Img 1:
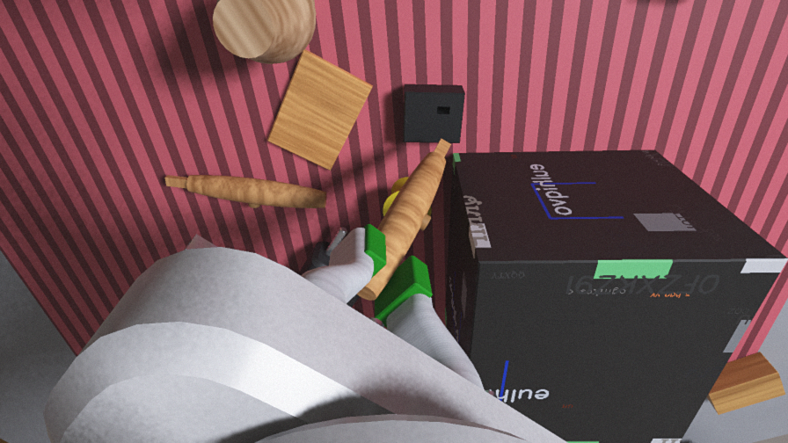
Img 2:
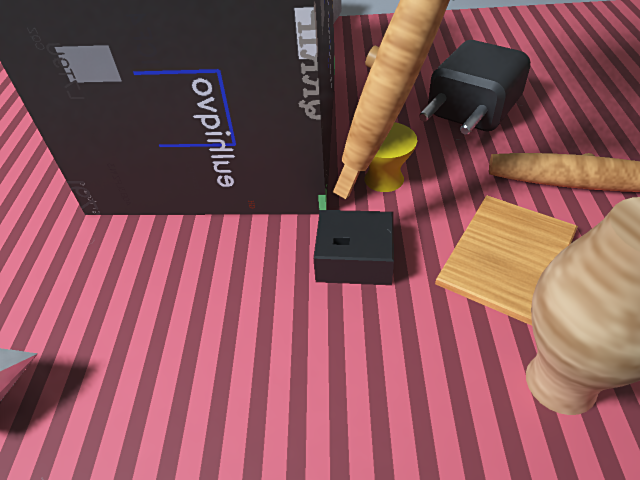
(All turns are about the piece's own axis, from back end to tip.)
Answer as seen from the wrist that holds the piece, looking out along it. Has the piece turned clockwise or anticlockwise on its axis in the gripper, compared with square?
Anticlockwise

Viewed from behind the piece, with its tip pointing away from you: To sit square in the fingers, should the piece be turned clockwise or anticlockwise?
Clockwise
